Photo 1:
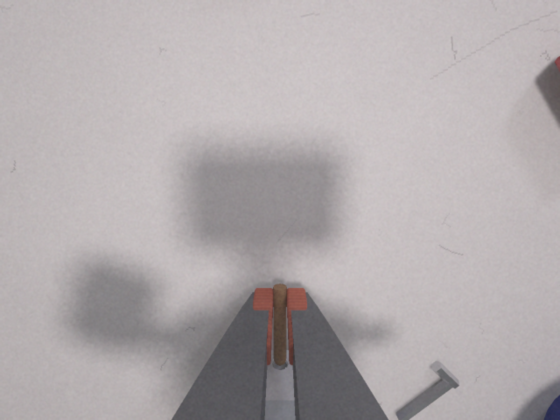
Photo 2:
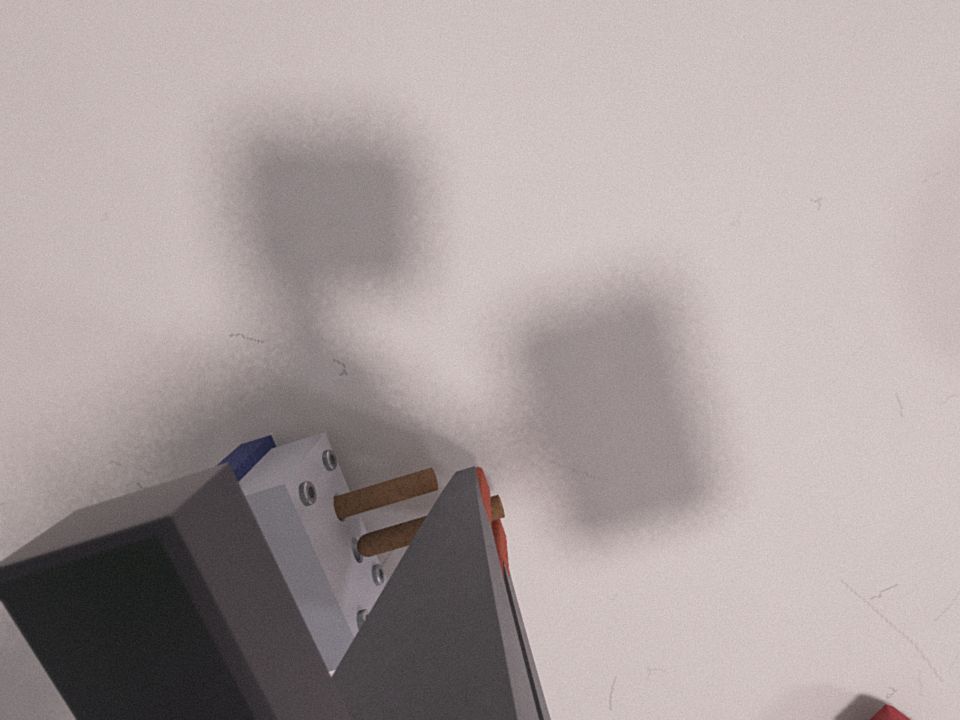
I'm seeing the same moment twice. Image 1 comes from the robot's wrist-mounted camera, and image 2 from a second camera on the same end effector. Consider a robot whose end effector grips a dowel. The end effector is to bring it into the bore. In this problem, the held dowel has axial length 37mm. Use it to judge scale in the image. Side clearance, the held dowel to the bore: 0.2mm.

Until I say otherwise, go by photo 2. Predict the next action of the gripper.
It's lined up and straight, so push it straight in.
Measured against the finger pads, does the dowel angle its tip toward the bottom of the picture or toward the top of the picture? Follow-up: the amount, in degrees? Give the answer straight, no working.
0 degrees
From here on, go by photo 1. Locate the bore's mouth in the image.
x=280, y=363
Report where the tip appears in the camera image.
x=280, y=363
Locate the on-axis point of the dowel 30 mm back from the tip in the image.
x=280, y=301
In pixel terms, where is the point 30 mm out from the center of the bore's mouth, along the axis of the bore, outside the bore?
x=280, y=301
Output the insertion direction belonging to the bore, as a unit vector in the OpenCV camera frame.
[0.00, 0.97, 0.23]
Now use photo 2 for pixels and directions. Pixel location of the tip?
x=358, y=548
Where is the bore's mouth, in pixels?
x=357, y=548
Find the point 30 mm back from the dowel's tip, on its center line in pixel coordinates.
x=475, y=513
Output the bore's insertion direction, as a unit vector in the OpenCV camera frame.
[-0.95, 0.30, 0.07]
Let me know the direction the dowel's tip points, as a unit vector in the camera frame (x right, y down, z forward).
[-0.95, 0.30, 0.07]
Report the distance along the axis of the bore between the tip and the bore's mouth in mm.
0 mm
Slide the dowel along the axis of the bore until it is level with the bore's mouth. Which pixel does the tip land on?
x=357, y=548
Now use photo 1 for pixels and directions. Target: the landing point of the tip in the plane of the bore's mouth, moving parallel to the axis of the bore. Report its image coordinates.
x=279, y=364
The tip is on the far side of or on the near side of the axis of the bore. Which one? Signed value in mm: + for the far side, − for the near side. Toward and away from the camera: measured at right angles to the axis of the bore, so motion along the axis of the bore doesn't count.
0
